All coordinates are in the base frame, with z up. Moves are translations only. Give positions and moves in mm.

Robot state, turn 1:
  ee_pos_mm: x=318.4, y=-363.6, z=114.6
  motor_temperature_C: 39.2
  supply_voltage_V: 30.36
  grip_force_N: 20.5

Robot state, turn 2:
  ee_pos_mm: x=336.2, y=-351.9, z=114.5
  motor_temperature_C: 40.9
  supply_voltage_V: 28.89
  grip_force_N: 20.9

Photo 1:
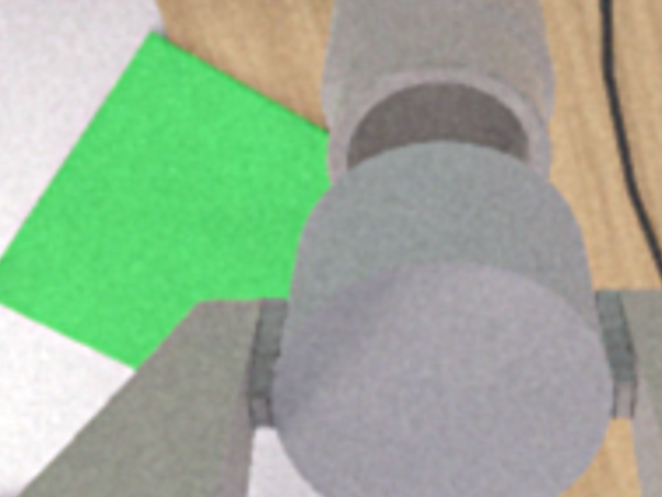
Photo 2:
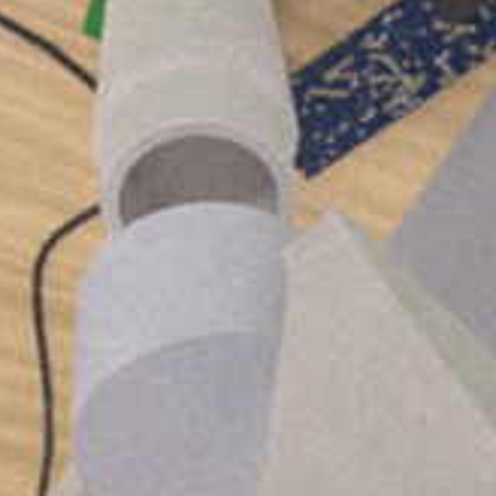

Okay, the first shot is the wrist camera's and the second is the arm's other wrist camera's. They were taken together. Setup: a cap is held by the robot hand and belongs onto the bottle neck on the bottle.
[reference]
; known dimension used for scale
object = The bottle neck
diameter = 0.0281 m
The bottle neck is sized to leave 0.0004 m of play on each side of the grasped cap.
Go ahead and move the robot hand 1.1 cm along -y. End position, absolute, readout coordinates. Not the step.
x=336.2, y=-362.9, z=114.5

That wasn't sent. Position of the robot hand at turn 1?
x=318.4, y=-363.6, z=114.6

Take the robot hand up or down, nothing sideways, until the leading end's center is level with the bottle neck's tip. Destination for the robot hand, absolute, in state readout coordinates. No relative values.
x=336.2, y=-351.9, z=93.1
